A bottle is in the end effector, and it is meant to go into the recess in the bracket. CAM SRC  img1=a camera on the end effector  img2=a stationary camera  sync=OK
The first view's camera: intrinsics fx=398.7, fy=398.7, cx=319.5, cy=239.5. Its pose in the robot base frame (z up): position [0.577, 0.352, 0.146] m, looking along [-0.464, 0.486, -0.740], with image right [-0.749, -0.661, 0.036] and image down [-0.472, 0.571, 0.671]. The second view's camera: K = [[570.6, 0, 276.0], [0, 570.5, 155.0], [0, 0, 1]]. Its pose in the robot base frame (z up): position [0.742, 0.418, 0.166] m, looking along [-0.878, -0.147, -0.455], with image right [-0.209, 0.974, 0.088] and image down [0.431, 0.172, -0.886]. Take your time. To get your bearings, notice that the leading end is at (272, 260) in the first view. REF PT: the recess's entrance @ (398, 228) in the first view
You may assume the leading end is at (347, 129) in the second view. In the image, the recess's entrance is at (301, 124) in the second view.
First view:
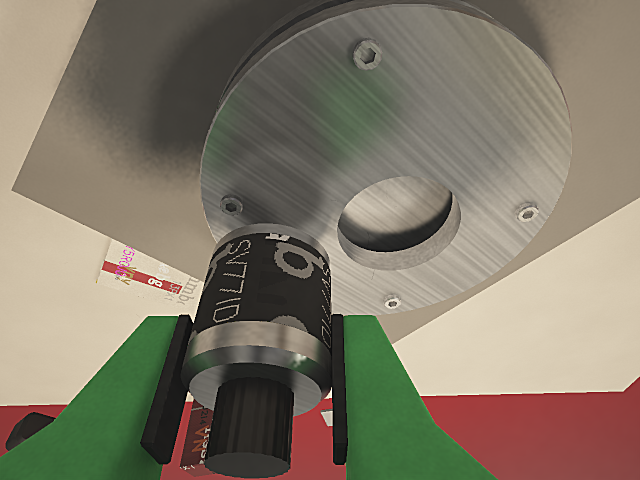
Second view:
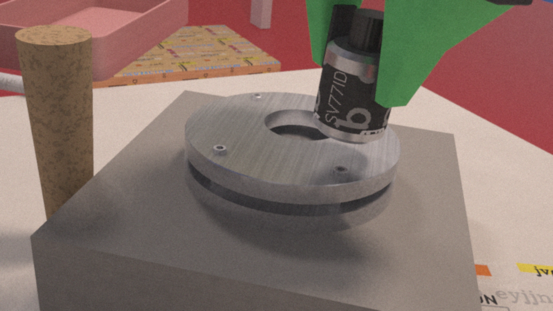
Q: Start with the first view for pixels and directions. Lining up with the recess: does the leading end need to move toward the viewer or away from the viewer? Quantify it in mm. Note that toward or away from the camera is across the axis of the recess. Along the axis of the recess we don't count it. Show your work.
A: The first view: leading end at (272, 260), recess at (398, 228)
The second view: leading end at (347, 129), recess at (301, 124)
Let g be the gap along the axis, d the offset away from the first view's camera, and s the offset to the right in the first view
s ≈ -33.0 mm
In the first view it looks -0.6 mm out along the axis: 0.67 g + 0.72 d + 0.16 s = -0.6
In the second view it looks 17.8 mm across the axis (right is positive): 0.76 d - 0.65 s = 17.8
Solving: g = 12.1 mm, d = -4.8 mm
Answer: 4.8 mm away

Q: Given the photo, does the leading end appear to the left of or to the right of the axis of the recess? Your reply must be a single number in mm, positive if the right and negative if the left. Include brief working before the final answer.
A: Leading end at (272, 260), recess at (398, 228)
Gap along the axis ≈ 12.2 mm
Pushed straight in, it lands at (274, 227)
Its miss has a component of 122.7 px to the left
Scale that way ≈ 3.72 px/mm
Offset = 122.7 / 3.72 = 33.0 mm
Answer: -33.0

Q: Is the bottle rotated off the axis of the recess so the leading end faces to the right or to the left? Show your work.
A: Leading end at (272, 260)
30 mm back along its center line: (258, 377)
If it were straight, that would be at (264, 373)
The difference has a component of 7.5 px to the left
At about 5.22 px/mm, that's 7.5 / 5.22 = 1.4 mm
Its back end leans asin(1.4 / 30) = 3° that way, so its leading end points to the right
Answer: right

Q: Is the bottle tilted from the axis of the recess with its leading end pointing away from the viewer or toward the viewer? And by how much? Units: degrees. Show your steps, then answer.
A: Leading end at (272, 260)
30 mm back along its center line: (258, 377)
If it were straight, that would be at (264, 373)
The difference has a component of 3.9 px away from the viewer
At about 2.88 px/mm, that's 3.9 / 2.88 = 1.4 mm
Its back end leans asin(1.4 / 30) = 3° that way, so its leading end points toward the viewer
Answer: 3° toward
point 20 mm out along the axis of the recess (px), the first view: (413, 283)
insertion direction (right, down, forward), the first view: [-0.04, -0.67, 0.74]
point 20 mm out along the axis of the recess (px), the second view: (306, 81)
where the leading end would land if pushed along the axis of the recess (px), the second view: (342, 157)

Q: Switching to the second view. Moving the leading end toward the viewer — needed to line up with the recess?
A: no

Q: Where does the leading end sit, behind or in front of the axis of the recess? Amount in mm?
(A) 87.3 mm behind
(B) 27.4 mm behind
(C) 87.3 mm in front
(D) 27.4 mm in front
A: D

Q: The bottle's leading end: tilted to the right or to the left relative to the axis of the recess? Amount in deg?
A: 4° left

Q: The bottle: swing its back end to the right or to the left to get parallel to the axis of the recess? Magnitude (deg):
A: 4° left
